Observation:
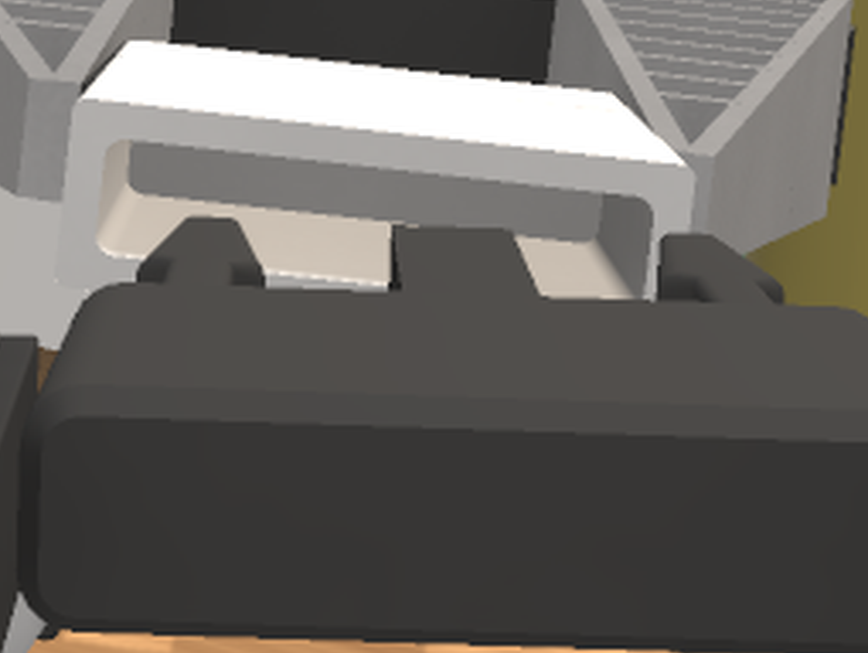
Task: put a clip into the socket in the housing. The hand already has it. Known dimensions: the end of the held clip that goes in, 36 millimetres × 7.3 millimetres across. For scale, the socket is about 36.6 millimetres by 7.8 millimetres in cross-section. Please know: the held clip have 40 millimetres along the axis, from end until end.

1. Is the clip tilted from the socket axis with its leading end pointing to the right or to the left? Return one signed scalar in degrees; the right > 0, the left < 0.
0
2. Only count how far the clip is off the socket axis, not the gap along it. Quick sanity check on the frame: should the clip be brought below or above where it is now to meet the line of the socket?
Above
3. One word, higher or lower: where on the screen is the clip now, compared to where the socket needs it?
lower
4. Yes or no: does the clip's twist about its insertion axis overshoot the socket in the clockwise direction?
No
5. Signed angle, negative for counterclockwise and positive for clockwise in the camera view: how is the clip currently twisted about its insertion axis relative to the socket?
-4°
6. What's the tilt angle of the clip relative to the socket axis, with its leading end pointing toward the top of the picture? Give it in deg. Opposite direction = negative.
1
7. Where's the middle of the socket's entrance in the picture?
(375, 226)
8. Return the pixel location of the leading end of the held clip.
(448, 284)
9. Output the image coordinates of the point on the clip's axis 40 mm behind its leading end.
(512, 527)
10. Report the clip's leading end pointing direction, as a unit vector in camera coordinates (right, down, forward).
[-0.01, -0.05, 1.00]
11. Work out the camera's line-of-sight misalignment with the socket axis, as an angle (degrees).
12°
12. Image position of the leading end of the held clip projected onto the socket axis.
(380, 266)
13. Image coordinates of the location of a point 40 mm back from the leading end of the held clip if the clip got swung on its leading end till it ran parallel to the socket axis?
(512, 516)
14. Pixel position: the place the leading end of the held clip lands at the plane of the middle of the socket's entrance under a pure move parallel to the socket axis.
(436, 242)
